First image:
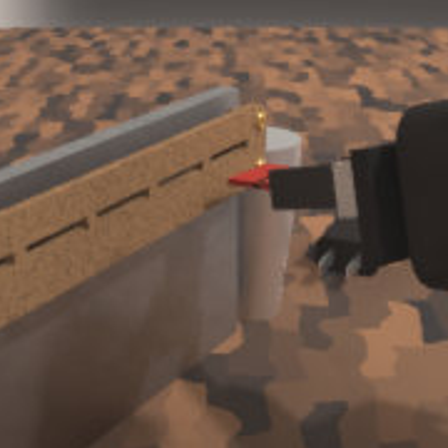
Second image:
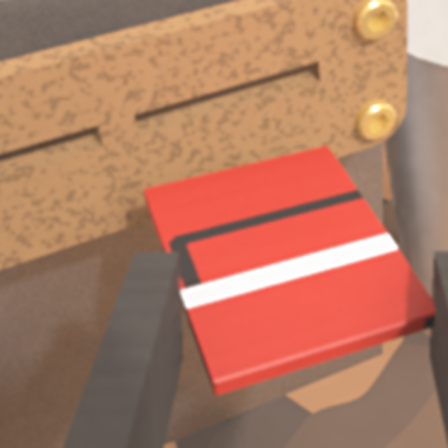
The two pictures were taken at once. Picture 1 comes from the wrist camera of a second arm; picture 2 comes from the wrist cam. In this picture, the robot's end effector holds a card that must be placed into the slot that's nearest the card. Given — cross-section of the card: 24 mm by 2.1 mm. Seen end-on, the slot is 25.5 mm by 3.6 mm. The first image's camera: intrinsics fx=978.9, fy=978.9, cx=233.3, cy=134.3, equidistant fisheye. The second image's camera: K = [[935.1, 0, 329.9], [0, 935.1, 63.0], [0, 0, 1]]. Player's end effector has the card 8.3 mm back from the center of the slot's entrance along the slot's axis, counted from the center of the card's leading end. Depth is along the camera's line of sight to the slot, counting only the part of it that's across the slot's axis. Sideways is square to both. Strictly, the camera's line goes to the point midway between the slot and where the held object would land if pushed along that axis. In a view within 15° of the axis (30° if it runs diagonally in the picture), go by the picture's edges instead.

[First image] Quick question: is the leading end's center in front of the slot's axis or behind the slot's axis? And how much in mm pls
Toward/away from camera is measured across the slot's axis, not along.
In front, 0.6 mm
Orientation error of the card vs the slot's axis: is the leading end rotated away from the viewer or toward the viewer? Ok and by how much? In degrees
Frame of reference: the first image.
Away, 4°
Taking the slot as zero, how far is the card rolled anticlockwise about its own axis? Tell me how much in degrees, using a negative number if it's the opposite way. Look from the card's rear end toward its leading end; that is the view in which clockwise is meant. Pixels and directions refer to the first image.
-3
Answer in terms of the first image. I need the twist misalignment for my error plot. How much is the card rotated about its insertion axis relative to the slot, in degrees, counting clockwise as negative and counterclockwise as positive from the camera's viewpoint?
-3°
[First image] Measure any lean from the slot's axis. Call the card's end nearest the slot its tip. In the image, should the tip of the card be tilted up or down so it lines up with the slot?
up
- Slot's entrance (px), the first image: (229, 152)
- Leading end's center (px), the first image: (247, 173)
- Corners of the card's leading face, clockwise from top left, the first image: (227, 178), (265, 163), (266, 169), (227, 184)
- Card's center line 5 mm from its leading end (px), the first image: (260, 175)
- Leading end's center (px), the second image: (238, 172)
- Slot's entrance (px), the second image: (231, 98)
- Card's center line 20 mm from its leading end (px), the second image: (291, 274)
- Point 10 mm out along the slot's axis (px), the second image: (259, 141)
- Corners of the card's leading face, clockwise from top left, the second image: (143, 187), (326, 144), (327, 157), (145, 201)
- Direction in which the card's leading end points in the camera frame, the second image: [-0.37, -0.46, 0.81]
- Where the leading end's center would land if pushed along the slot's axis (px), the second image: (216, 135)
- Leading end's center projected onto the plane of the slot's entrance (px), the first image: (225, 169)
